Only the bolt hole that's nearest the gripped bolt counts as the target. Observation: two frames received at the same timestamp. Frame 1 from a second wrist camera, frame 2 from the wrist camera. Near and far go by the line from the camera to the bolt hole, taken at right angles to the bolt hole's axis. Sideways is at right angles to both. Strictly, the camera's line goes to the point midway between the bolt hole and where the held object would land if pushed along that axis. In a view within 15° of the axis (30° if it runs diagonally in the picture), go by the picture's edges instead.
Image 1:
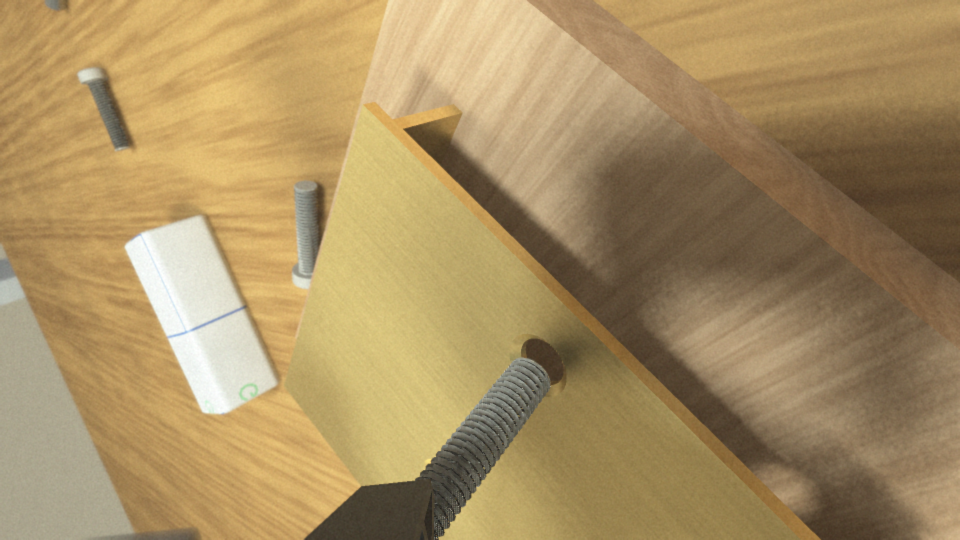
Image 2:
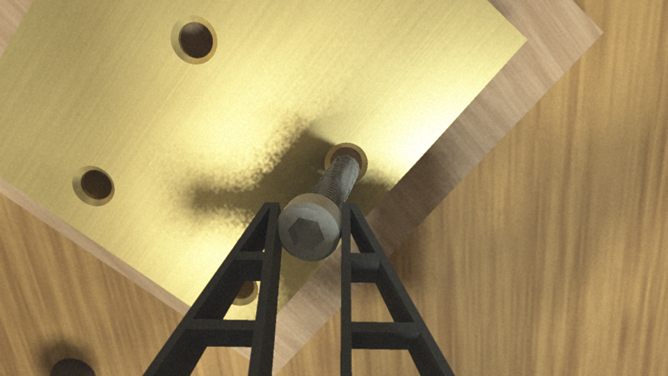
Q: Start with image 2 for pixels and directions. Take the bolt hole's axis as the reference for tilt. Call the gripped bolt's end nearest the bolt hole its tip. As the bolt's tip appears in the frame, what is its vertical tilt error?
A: Tip tilted up
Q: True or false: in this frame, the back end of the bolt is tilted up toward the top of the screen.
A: False
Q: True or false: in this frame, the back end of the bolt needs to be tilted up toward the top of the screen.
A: True
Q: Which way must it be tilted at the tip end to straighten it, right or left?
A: left
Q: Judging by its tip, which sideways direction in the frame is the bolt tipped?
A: Right
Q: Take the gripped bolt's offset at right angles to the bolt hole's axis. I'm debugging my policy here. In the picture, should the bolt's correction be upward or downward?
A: Upward
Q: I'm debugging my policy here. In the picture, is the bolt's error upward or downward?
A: Downward
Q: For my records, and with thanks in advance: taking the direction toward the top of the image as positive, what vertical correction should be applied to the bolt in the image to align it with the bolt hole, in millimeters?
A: +0.7 mm
